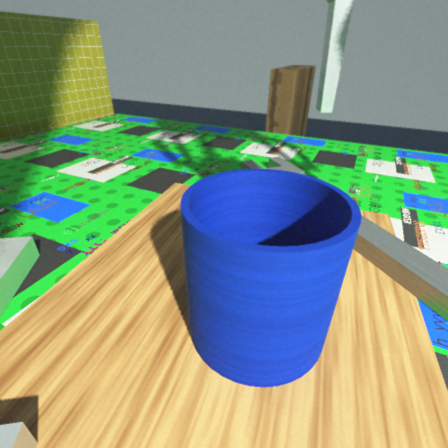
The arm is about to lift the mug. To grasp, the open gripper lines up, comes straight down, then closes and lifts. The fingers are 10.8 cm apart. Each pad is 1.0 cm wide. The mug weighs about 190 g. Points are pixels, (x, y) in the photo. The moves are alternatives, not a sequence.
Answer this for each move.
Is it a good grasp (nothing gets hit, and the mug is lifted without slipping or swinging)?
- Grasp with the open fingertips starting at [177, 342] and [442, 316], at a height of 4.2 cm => No
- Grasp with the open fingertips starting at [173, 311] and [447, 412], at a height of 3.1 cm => No
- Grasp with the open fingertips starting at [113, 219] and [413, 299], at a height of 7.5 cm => No
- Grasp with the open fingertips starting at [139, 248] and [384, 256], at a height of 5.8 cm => Yes
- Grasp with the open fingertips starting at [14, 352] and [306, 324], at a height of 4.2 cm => No
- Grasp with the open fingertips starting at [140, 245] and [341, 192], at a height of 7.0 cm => Yes
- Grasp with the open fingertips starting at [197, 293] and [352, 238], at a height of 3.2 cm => No
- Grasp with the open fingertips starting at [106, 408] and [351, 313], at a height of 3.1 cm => No
